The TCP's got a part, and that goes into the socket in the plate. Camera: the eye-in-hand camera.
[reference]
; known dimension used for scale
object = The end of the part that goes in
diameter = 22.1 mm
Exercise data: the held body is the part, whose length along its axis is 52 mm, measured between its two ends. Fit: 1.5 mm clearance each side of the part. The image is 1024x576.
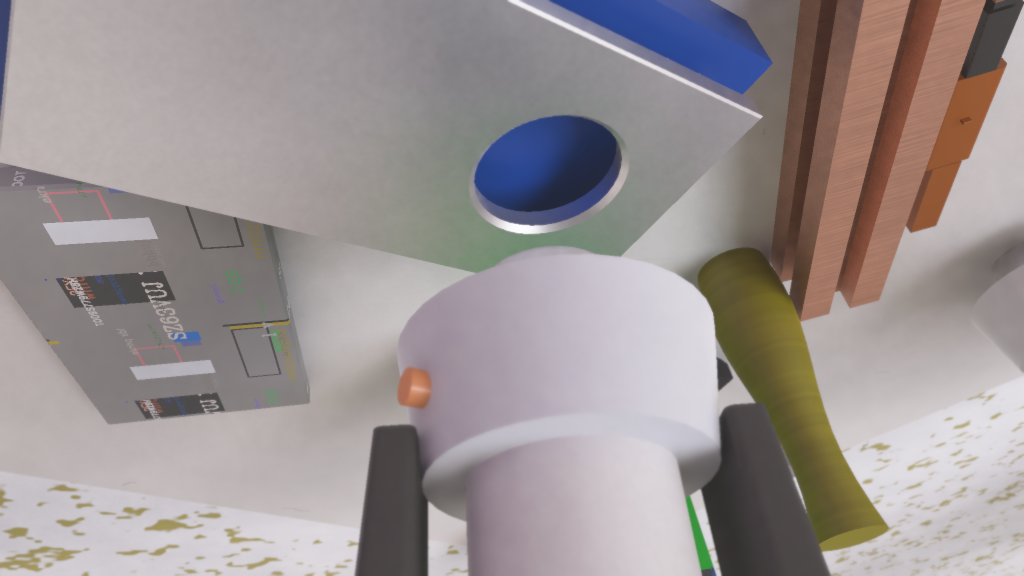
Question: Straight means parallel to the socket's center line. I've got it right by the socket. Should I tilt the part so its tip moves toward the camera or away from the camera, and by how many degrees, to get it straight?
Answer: Tip toward the camera, 2°
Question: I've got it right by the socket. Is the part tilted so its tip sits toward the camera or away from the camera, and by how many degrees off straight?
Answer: Tip away from the camera, 2°
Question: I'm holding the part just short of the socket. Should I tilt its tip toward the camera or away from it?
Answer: Toward the camera.
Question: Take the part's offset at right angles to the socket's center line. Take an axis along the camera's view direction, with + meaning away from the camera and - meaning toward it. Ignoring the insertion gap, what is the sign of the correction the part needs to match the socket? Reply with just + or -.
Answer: -
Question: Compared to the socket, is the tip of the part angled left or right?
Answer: Right.
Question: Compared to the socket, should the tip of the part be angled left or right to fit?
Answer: Left.
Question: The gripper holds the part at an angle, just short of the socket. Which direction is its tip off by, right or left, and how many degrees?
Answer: Right, 6 degrees
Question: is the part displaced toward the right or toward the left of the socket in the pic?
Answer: toward the left
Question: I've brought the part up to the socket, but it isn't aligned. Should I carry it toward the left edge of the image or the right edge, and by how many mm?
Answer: The right edge, 5.0 mm
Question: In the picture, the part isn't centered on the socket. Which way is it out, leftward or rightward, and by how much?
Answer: Leftward, 5.0 mm
